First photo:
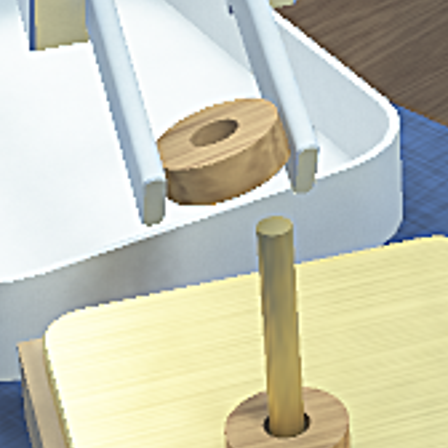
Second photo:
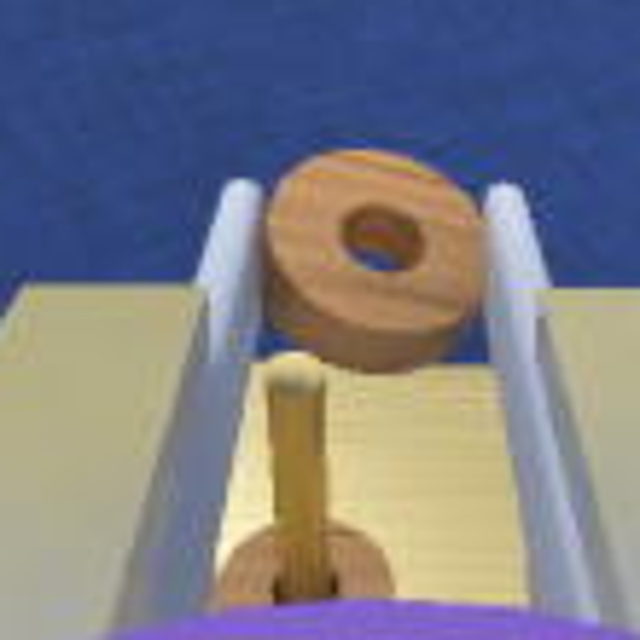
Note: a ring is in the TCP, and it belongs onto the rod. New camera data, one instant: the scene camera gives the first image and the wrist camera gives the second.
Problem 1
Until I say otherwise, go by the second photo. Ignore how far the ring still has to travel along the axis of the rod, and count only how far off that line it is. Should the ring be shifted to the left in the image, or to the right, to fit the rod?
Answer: It should be shifted to the left.
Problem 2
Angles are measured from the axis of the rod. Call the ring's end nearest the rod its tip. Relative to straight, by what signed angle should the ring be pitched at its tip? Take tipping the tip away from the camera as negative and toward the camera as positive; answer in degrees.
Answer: +7°
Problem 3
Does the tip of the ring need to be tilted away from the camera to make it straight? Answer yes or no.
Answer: no
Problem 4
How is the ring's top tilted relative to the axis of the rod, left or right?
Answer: right
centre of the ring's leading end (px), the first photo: [228, 170]
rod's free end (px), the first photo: [274, 225]
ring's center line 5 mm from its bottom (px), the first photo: [220, 148]
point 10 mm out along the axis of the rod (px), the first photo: [271, 181]
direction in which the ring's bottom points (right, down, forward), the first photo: [0.27, 0.91, 0.33]
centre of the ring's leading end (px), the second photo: [364, 284]
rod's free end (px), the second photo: [294, 372]
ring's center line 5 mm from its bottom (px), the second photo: [375, 257]
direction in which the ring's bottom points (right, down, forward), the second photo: [-0.30, 0.56, 0.77]
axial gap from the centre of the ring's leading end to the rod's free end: 15 mm
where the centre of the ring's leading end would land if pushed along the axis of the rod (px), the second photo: [364, 369]
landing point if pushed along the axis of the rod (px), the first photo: [233, 236]
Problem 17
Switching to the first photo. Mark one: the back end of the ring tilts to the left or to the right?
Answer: left
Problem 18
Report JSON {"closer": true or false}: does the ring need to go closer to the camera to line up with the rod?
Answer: {"closer": false}
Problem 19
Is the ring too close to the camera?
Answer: Yes.
